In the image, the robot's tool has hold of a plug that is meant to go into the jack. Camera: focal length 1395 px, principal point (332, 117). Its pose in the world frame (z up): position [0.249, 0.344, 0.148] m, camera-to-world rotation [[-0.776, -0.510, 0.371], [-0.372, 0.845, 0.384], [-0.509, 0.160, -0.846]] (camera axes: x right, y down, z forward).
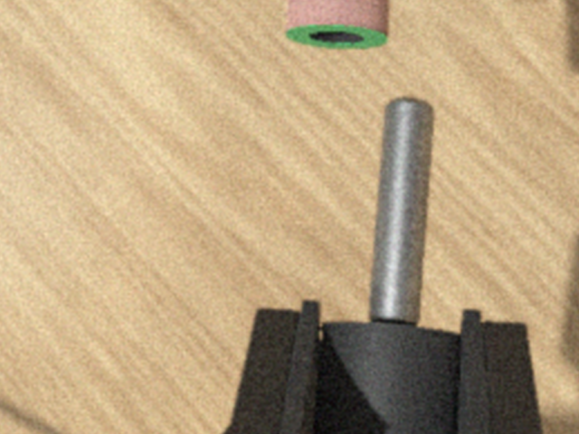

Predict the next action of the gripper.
Swing the plug's rear end 2° to the far side, pivoting on its tip. Shift the plug 6.1 mm left and 1.9 mm to the near side. Then guide it straight in.

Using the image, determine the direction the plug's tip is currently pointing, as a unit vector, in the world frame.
[0.51, -0.77, -0.38]

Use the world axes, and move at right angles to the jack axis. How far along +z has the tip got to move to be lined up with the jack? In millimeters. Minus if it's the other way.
4.5

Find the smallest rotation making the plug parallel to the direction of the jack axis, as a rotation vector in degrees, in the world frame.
[-2, -2, 0]

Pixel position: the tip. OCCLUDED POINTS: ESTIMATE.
(410, 101)

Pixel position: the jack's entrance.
(336, 37)

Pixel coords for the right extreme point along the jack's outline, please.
(365, 38)

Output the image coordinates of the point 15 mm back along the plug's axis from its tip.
(395, 290)

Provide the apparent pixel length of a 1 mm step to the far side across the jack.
3.0

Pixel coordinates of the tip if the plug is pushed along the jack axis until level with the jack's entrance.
(413, 46)

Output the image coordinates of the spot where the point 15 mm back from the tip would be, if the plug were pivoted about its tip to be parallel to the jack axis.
(401, 291)

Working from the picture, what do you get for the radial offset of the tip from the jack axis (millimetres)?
6.4 mm
